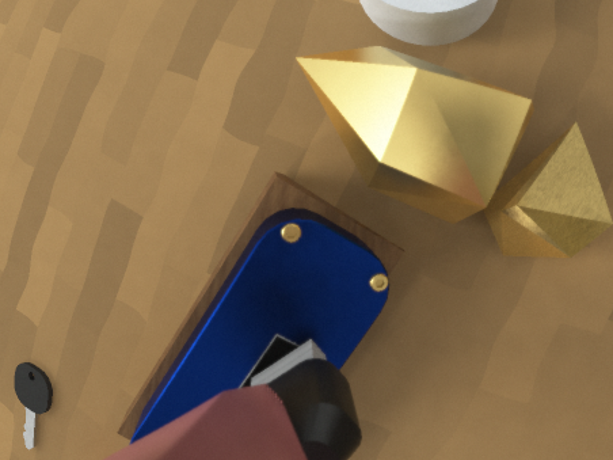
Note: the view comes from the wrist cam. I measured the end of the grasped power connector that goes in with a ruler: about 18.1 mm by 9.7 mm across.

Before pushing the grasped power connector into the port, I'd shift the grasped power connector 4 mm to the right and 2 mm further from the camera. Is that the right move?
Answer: No. That move goes the wrong way. Tilt the grasped power connector's tail end 3 deg to the right and 2 deg further from the camera, pivoting on its tip. Roll it 21 deg anticlockwise, as seen from its tail end. Move the grasped power connector 4 mm to the left and 2 mm further from the camera. Then guide it straight in.
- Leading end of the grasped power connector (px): [293, 372]
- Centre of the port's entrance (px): [275, 372]
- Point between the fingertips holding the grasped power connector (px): [289, 428]
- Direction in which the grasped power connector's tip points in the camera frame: [0.02, 0.01, 1.00]
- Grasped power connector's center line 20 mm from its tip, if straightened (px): [300, 418]
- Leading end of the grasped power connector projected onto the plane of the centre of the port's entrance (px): [291, 363]
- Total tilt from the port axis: 4 deg
